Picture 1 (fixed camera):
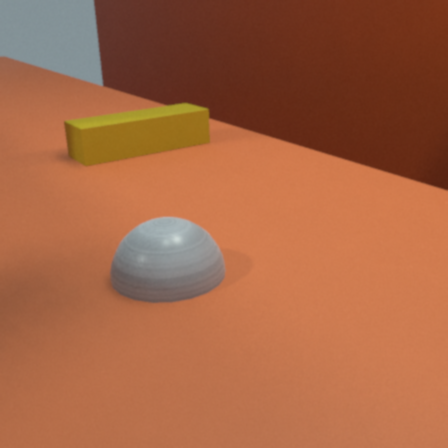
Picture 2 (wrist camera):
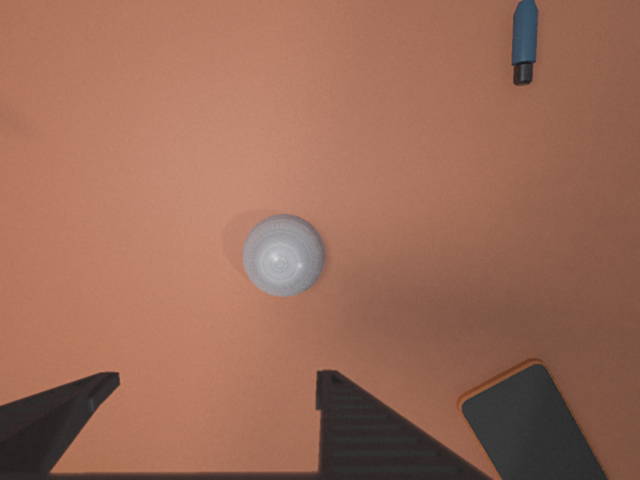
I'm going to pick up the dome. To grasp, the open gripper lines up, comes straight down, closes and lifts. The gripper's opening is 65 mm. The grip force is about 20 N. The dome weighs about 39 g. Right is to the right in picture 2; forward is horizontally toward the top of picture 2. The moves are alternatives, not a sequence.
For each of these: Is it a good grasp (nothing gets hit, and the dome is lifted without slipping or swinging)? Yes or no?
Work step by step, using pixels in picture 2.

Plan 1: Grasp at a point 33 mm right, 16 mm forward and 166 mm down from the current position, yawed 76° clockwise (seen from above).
Open fingertips: (310, 200) and (334, 286)
Their height above the table: 16 mm
Way in: clear.
Between the pads: nothing. They close 2 mm to the side of it.
Answer: No

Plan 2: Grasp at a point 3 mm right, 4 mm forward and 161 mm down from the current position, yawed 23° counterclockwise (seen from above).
Open fingertips: (239, 280) and (322, 243)
Their height above the table: 20 mm
Way in: clear.
The fingers overlap it by 11 mm from their tips.
They meet a corner or a slope.
That's too steep for friction to hold.
Answer: No
